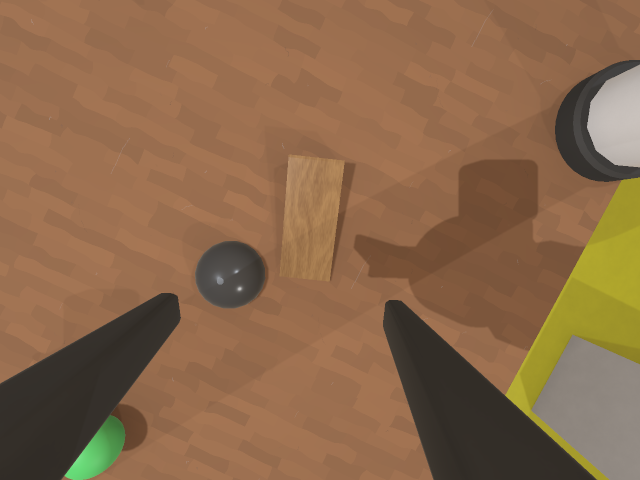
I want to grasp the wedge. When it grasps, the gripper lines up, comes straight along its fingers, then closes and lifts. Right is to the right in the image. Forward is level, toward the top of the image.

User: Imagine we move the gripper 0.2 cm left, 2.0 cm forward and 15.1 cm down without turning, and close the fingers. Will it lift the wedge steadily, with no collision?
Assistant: Yes.

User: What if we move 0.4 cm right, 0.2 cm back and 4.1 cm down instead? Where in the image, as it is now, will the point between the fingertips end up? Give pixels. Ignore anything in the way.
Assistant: (303, 285)

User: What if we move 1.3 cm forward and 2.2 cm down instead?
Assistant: (288, 258)

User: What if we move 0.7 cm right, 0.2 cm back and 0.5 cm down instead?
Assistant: (305, 311)

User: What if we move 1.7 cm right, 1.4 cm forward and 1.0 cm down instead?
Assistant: (335, 260)

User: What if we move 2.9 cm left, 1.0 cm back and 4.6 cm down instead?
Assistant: (231, 300)

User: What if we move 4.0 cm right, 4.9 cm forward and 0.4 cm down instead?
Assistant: (410, 153)

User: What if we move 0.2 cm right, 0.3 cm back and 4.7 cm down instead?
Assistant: (299, 285)

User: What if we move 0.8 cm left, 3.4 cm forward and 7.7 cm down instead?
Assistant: (284, 209)
